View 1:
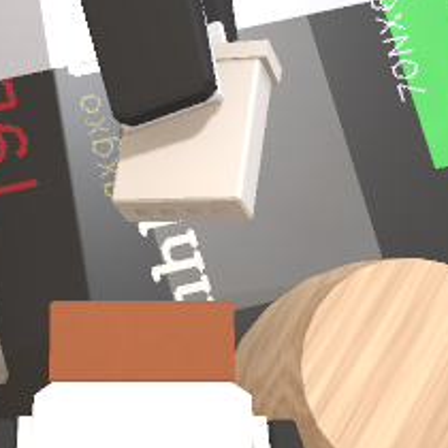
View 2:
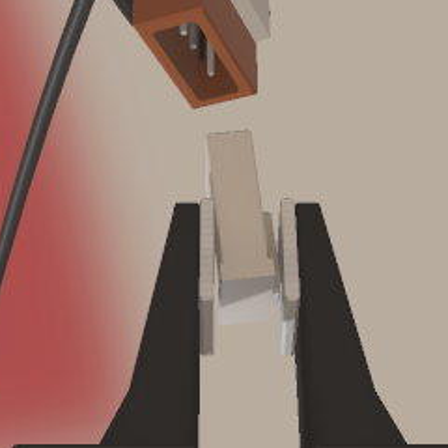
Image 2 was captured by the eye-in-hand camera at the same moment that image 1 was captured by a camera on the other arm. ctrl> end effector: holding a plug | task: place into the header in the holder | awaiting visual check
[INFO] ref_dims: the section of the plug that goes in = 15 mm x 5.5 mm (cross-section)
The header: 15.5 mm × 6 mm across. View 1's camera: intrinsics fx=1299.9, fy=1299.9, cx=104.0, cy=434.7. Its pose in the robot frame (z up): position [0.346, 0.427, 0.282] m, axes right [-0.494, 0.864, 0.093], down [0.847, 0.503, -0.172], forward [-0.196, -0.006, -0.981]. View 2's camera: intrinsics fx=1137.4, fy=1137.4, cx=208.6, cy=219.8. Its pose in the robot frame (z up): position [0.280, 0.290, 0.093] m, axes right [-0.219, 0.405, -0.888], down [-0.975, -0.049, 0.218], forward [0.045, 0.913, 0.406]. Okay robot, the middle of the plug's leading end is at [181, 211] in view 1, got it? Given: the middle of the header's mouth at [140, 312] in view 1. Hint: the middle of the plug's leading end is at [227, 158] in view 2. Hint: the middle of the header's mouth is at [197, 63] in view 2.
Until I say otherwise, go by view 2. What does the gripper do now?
Swing the plug's back end 6° left and 7° toward the camera, pivoting on its leading end. Roll it 22° counterclockwise, as seen from its back end. Move the plug 4 mm left and 3 mm toward the camera. Then push it straight in.

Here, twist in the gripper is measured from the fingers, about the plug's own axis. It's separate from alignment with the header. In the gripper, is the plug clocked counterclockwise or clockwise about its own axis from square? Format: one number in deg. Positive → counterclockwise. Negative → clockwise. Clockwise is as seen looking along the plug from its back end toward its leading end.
0

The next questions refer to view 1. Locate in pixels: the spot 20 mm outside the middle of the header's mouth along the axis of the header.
[139, 136]

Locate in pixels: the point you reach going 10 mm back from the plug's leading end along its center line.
[193, 129]

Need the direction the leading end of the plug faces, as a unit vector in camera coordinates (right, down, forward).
[-0.15, 0.96, -0.24]

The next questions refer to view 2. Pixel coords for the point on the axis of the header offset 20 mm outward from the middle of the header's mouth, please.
[196, 198]

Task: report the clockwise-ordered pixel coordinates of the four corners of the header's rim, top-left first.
[150, 32], [195, 20], [241, 91], [199, 101]

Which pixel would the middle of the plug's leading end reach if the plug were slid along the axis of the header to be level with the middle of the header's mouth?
[226, 79]

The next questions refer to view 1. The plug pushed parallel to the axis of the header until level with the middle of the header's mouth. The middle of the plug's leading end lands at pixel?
[182, 318]

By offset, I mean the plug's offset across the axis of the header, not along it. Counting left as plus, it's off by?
-4 mm

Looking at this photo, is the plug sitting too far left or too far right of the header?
It's sitting too far right.

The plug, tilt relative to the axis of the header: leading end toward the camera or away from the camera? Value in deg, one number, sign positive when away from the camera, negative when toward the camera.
-4

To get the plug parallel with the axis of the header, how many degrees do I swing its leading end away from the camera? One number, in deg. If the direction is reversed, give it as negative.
4
